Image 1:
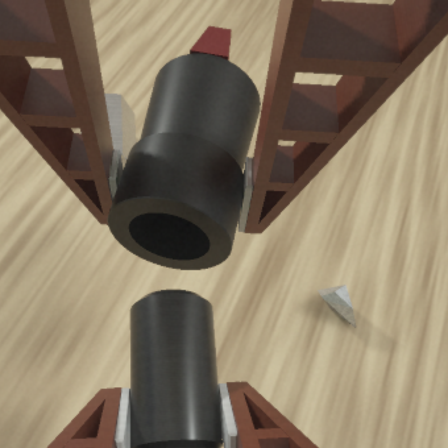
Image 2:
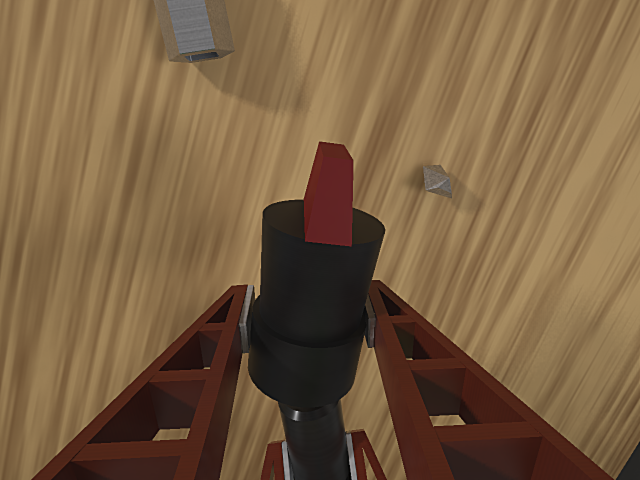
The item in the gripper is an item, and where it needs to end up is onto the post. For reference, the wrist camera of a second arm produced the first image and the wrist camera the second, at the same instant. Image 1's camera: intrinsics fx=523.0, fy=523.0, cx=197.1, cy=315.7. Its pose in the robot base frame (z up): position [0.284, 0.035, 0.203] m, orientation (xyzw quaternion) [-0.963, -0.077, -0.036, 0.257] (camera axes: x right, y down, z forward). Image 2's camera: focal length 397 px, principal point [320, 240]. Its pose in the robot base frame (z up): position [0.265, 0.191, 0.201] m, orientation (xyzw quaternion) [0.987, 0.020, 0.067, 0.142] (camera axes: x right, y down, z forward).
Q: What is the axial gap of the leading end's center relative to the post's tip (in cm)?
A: 1.61 cm
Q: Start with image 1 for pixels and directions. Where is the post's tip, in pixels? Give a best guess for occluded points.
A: [171, 304]
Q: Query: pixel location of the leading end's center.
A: [169, 238]
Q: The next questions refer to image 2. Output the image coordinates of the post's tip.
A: [308, 391]
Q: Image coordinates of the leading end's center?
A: [302, 366]
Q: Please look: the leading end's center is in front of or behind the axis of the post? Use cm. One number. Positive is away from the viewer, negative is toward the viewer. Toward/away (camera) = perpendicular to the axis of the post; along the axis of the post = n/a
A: -0.62
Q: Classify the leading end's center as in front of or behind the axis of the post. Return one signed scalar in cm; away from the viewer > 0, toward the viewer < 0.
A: -0.62
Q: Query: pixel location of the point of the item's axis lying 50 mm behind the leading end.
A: [324, 214]
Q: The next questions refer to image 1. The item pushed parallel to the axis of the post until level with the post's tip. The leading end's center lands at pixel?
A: [171, 293]
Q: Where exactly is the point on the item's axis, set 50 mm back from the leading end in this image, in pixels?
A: [207, 97]
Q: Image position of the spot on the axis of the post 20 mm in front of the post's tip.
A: [169, 238]
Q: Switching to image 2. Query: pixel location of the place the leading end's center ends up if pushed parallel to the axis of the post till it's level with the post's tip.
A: [308, 405]
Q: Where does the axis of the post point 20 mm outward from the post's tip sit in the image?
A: [299, 343]
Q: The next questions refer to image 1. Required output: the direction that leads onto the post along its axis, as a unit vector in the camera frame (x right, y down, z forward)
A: [0.05, 0.91, -0.40]
